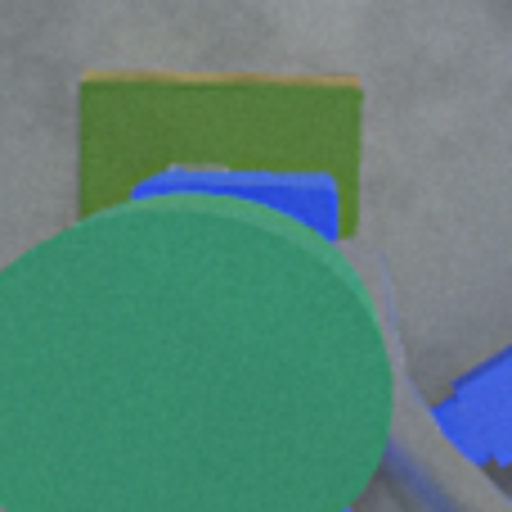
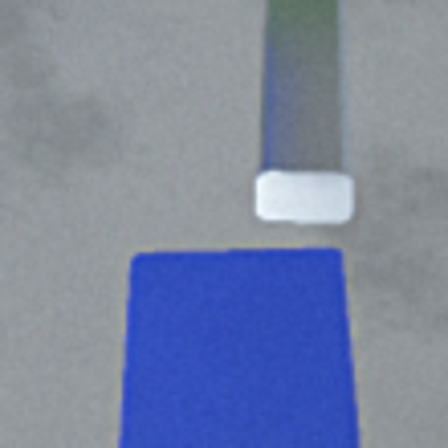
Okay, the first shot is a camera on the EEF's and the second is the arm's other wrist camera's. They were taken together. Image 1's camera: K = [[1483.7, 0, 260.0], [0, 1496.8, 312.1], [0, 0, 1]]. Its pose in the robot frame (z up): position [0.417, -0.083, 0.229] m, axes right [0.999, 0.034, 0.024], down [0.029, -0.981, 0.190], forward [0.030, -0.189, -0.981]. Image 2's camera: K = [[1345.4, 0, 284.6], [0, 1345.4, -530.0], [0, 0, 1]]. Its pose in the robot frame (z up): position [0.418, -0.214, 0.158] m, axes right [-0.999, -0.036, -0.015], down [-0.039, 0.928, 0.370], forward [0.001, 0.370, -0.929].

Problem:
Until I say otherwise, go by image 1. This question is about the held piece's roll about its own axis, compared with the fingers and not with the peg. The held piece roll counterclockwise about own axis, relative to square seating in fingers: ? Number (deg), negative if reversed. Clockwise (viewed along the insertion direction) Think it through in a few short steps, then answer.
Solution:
Across its leading end, its midline runs from (159, 244) to (332, 249)
Square in the fingers, that would run from (159, 244) to (332, 249)
So it's rolled about 0°
=> 0
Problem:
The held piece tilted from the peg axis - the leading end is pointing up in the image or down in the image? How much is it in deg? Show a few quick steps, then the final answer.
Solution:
Leading end at (245, 246)
50 mm back along its center line: (209, 317)
If it were straight, that would be at (255, 353)
The difference has a component of 36.2 px up in the image
At about 14.33 px/mm, that's 36.2 / 14.33 = 2.5 mm
Its back end leans asin(2.5 / 50) = 3° that way, so its leading end points down in the image
=> Down, 3°
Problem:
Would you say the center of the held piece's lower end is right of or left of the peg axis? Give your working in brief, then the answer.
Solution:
Leading end at (245, 246), peg at (191, 229)
Gap along the axis ≈ 10.9 mm
Pushed straight on, it lands at (244, 231)
Its miss has a component of 52.9 px right
Scale that way ≈ 9.16 px/mm
Offset = 52.9 / 9.16 = 5.8 mm
=> Right
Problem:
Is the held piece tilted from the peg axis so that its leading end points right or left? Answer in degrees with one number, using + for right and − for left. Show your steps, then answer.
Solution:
Leading end at (245, 246)
50 mm back along its center line: (209, 317)
If it were straight, that would be at (255, 353)
The difference has a component of 45.8 px left
At about 14.51 px/mm, that's 45.8 / 14.51 = 3.2 mm
Its back end leans asin(3.2 / 50) = 4° that way, so its leading end points right
=> +4
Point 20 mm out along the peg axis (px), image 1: (186, 258)
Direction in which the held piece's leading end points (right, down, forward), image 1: [0.04, -0.14, 0.99]
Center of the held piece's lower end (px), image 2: (236, 305)
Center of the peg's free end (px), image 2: (304, 197)
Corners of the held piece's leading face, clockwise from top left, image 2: (129, 249), (344, 243), (336, 358), (133, 365)
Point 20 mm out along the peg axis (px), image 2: (304, 419)
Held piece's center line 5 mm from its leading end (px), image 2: (237, 366)
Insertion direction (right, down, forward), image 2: [0.02, -0.37, 0.93]
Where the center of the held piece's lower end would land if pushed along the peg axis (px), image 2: (241, 194)
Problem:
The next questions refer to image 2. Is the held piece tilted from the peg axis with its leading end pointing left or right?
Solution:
Left
